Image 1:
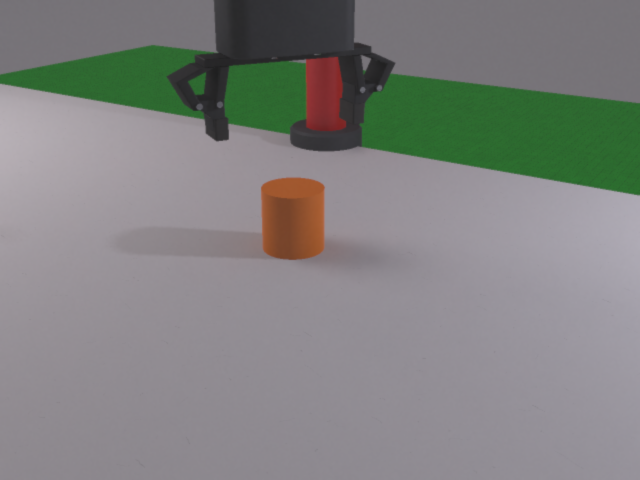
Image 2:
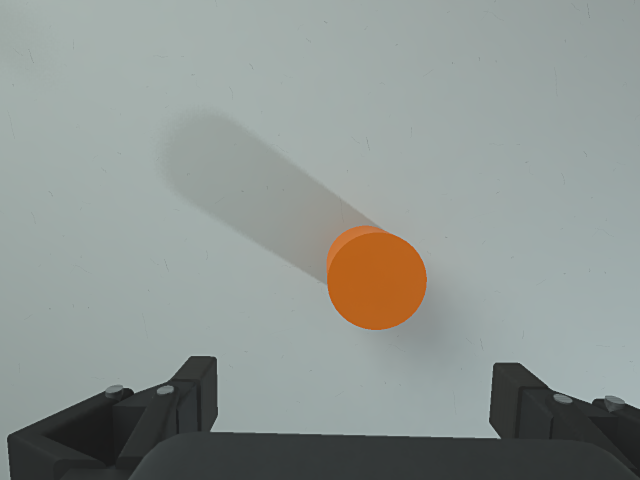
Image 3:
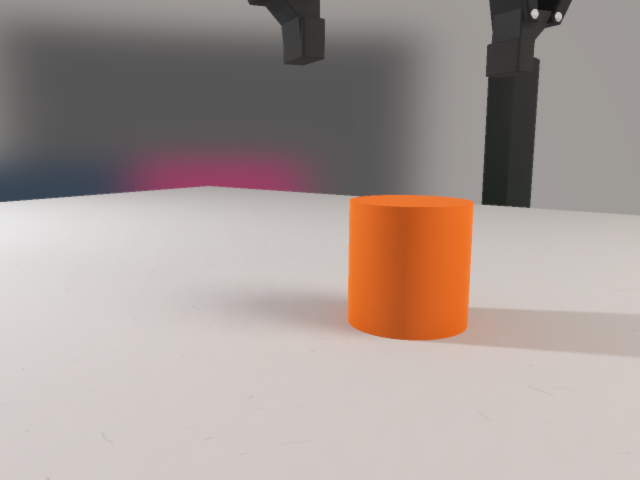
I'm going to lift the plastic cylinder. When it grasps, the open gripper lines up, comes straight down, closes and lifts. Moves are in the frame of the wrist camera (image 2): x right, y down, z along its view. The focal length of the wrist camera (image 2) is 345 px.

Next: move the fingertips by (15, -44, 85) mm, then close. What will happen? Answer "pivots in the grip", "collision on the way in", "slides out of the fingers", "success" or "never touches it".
success

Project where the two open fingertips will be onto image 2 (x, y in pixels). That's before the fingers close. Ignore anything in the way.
(282, 258) and (446, 261)

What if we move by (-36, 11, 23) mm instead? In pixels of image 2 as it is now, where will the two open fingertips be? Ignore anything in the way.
(153, 389) and (383, 394)

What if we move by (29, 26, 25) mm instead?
(298, 421) and (527, 426)

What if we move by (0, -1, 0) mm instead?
(217, 384) and (490, 389)

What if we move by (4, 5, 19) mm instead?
(239, 379) and (476, 384)
